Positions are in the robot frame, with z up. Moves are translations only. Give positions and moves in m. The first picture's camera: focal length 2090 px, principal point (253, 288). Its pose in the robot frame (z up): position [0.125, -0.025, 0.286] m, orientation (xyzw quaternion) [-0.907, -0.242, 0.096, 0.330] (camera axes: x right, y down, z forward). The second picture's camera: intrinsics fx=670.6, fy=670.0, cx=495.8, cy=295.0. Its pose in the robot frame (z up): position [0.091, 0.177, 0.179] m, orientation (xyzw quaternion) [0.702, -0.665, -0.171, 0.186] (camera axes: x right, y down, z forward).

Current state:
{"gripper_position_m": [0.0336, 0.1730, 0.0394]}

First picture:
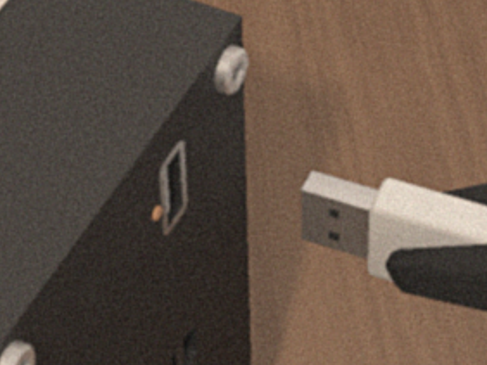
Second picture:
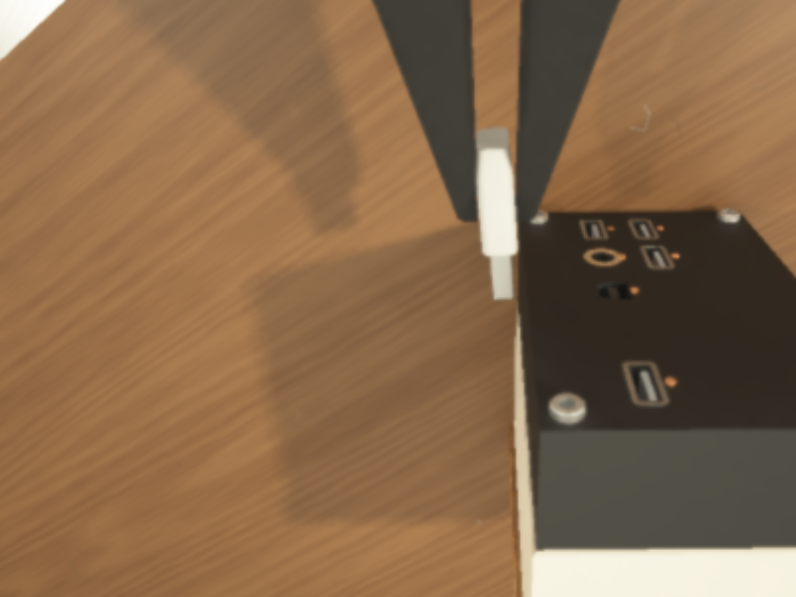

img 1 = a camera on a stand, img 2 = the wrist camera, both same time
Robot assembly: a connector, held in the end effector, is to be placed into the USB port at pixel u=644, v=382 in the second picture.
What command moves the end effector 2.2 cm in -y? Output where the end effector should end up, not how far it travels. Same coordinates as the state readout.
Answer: [0.0336, 0.1510, 0.0394]
